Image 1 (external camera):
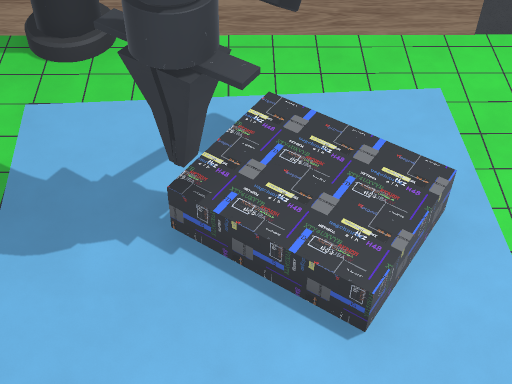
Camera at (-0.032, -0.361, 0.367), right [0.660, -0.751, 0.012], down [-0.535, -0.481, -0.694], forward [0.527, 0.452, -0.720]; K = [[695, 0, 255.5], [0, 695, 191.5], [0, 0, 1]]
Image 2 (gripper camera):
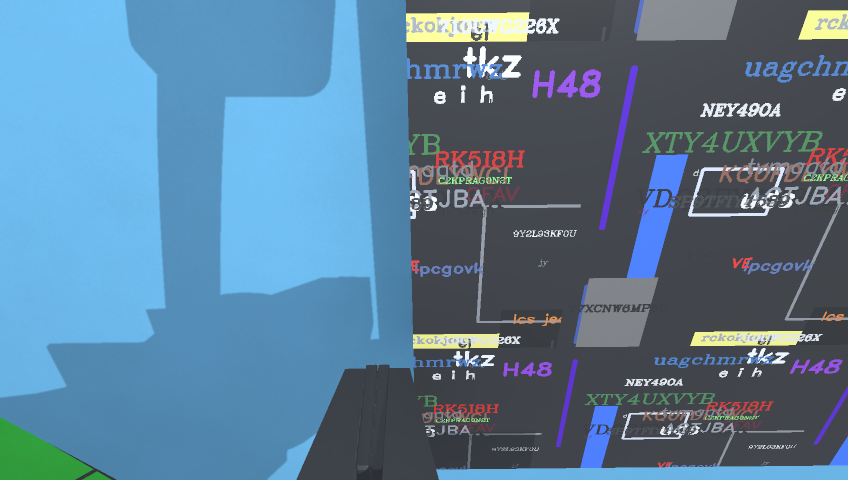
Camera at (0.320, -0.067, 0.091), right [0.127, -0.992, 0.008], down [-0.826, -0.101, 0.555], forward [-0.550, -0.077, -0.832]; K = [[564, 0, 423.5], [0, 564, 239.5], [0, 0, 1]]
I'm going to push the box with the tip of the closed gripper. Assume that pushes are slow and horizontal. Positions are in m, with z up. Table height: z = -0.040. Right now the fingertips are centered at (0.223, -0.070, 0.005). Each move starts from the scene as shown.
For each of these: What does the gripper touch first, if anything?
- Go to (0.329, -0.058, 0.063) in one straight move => Nothing
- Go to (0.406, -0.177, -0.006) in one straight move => The box
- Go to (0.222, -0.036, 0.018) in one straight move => Nothing
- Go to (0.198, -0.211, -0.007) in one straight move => The box
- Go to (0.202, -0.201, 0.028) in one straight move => Nothing
